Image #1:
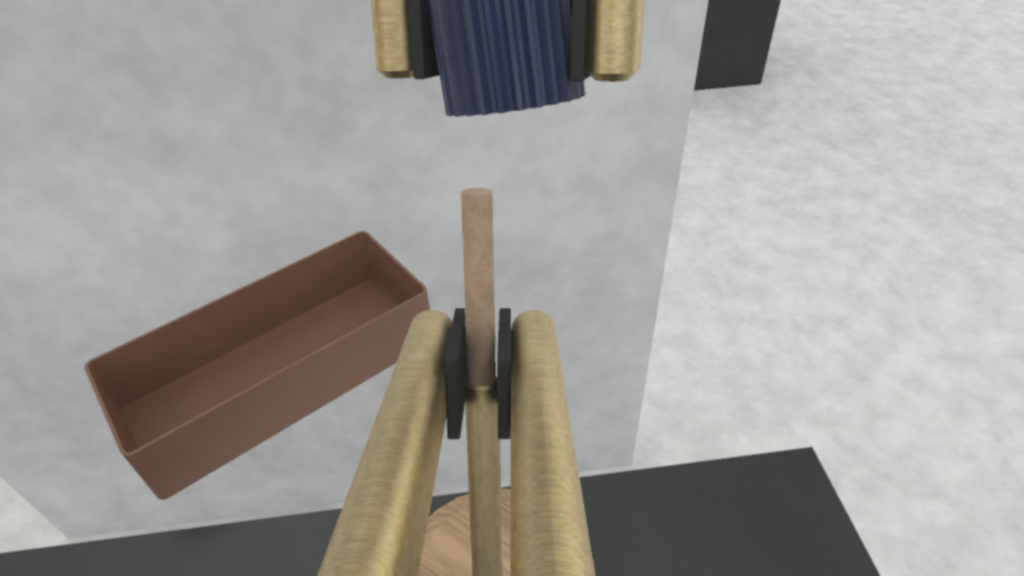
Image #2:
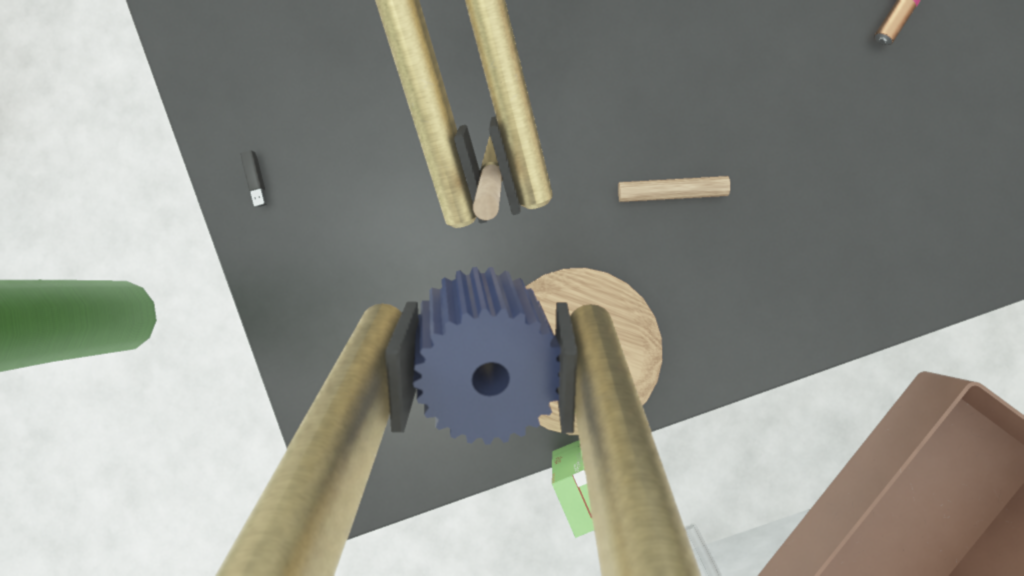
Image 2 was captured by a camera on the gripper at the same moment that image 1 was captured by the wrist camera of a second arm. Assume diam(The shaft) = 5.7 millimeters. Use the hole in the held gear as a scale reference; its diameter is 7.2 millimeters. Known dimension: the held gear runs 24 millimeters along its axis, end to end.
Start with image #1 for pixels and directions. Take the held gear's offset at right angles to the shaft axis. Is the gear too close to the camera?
No.

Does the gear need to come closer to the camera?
Yes.

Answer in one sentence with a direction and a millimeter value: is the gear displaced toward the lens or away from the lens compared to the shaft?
It is displaced 23 mm away from the lens.

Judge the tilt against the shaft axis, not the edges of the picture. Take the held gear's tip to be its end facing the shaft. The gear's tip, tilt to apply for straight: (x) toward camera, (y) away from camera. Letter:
y

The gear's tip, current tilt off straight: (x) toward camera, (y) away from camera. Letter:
x

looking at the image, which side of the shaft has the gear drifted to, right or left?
right

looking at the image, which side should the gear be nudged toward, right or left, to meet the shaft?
left

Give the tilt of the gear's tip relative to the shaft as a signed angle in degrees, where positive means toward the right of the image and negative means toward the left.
+7.4°
